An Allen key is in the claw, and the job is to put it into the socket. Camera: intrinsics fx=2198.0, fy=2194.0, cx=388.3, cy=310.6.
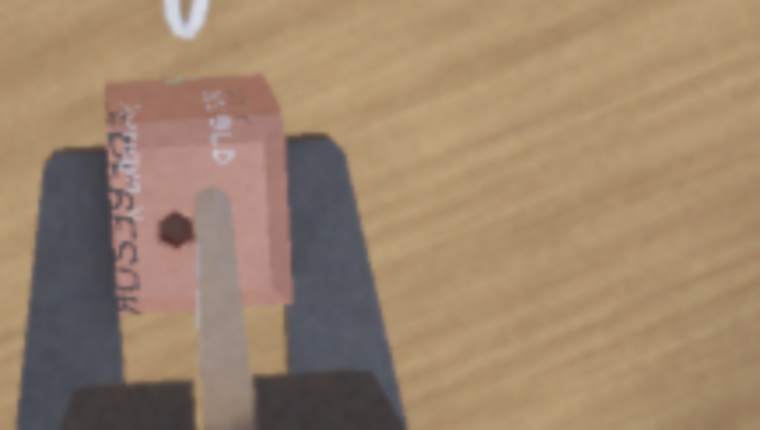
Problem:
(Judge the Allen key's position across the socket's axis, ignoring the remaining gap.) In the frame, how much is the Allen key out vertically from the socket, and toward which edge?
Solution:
6.7 mm, toward the top edge

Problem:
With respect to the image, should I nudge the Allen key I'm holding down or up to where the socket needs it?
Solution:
down

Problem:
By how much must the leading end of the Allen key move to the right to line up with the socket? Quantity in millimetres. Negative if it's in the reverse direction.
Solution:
-2.6

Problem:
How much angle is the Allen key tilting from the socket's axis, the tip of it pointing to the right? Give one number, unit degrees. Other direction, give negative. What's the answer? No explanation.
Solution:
1.9

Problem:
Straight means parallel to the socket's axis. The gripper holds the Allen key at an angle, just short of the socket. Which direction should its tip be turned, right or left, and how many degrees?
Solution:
Left, 1.9 degrees

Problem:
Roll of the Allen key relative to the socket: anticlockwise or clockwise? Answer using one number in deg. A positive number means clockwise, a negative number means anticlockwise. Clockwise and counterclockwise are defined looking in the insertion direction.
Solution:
4.6

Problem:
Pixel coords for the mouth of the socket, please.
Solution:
(176, 230)

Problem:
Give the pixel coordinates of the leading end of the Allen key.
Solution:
(212, 204)

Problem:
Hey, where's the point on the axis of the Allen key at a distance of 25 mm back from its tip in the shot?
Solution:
(217, 271)

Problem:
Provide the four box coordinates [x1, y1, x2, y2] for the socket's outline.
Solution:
[159, 212, 193, 248]

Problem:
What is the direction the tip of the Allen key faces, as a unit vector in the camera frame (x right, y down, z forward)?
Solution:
[-0.09, -0.25, 0.96]

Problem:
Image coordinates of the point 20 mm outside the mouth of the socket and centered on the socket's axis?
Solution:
(184, 279)

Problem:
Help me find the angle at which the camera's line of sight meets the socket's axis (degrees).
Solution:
12.5

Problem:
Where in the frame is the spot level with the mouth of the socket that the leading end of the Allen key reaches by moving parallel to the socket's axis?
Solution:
(201, 161)

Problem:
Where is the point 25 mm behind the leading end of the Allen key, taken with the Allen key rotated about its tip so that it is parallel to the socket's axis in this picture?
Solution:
(228, 271)
